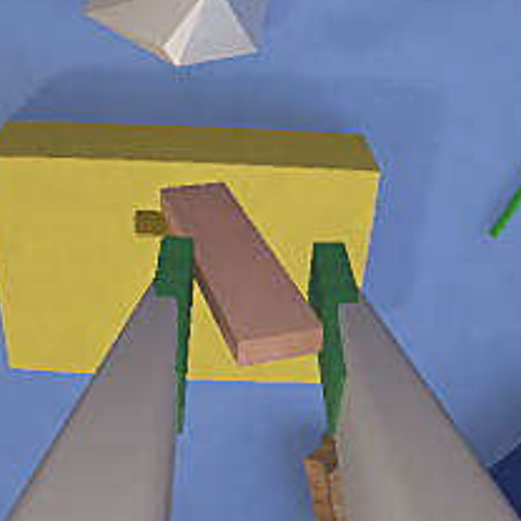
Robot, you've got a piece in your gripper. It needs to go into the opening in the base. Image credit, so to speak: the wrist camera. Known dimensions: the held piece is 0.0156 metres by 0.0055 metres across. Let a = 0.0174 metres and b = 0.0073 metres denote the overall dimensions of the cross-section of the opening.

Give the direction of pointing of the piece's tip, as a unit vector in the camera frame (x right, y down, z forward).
[-0.31, -0.47, 0.83]

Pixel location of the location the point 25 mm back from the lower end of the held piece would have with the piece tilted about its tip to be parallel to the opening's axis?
(186,248)

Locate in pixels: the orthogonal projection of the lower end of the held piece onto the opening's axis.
(160,257)

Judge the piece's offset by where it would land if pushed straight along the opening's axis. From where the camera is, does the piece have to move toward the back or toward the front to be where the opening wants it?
back

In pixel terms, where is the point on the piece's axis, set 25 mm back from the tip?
(223,247)

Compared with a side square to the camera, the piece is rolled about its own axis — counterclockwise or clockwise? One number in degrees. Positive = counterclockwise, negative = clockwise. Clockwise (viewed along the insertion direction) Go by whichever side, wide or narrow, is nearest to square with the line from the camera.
-28

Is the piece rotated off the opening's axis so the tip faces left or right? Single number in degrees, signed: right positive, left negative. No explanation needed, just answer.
-18

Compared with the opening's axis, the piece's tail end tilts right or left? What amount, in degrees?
18 deg right

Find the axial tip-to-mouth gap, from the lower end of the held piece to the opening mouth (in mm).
16

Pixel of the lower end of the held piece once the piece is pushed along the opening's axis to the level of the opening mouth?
(195,164)

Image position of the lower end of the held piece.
(191,193)

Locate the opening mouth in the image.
(166,224)

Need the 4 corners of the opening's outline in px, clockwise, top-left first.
(133,211), (199,213), (198,238), (133,235)

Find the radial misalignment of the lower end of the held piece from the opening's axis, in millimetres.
19
